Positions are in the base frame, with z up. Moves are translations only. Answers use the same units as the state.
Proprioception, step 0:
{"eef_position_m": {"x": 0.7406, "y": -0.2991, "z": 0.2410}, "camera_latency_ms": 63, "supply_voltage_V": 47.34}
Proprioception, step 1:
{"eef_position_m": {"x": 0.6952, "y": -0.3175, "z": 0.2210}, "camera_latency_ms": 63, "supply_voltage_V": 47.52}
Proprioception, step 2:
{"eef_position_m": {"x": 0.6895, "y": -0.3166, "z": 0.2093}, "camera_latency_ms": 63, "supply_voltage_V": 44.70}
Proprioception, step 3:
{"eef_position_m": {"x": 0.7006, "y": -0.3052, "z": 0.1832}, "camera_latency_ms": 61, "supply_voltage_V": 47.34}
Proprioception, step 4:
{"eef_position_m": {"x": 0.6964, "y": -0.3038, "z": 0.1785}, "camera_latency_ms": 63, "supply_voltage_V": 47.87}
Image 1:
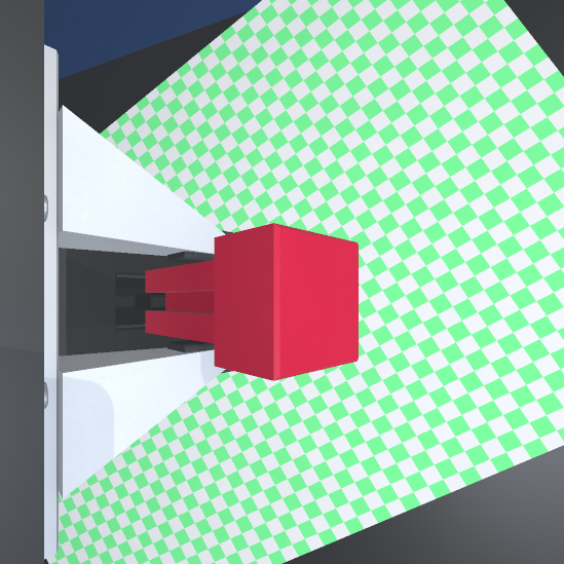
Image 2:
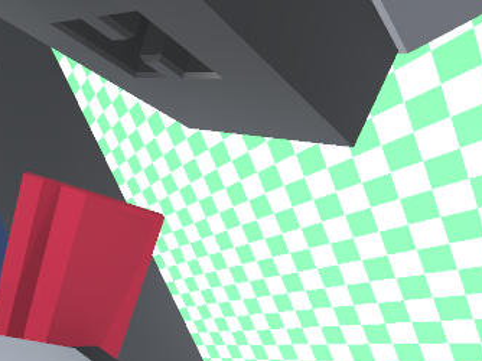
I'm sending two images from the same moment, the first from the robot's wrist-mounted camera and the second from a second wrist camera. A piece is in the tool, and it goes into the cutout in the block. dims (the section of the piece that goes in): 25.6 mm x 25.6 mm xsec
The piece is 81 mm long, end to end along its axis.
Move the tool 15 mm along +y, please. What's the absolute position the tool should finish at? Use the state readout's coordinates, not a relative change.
{"x": 0.6964, "y": -0.2888, "z": 0.1785}
